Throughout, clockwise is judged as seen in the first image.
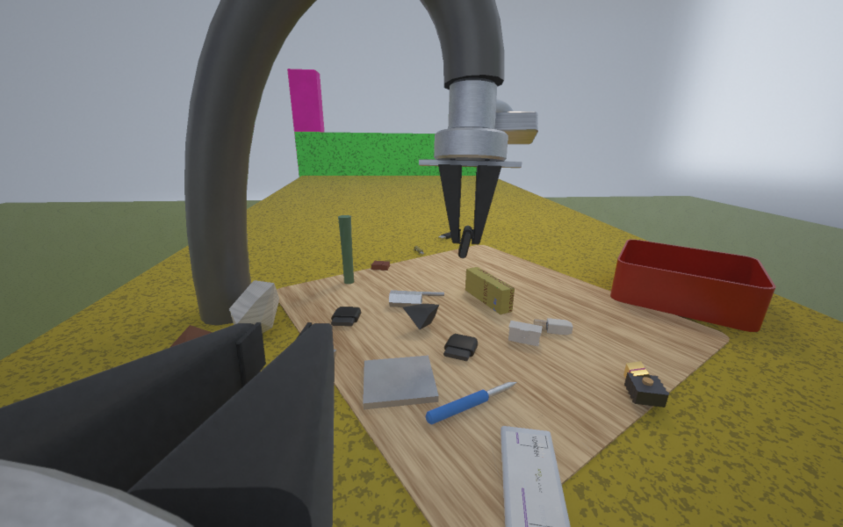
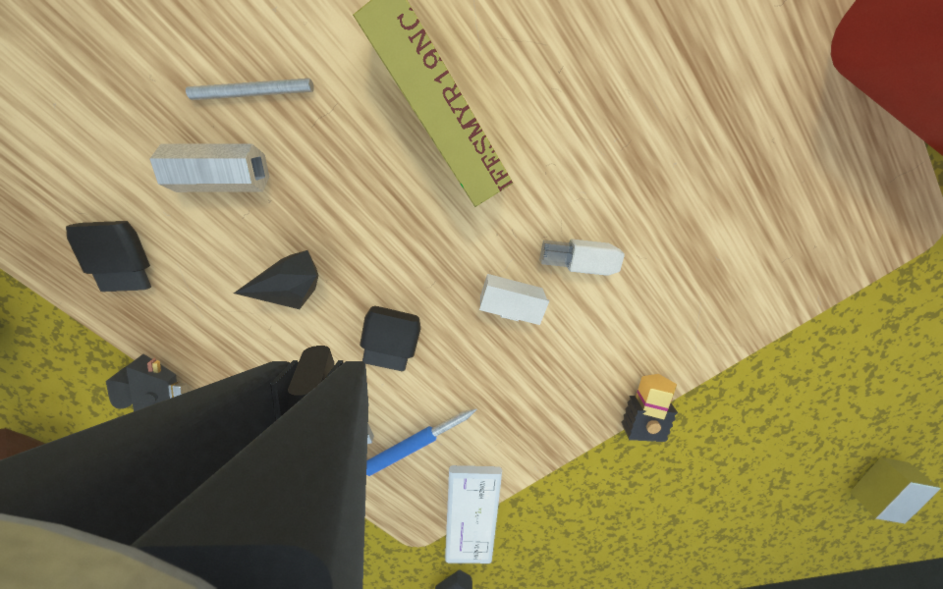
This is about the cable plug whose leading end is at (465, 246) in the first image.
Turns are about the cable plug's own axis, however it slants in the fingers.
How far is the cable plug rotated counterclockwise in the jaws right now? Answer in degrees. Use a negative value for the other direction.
-11.2

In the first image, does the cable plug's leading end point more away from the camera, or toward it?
toward

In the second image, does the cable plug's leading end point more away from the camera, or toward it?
away
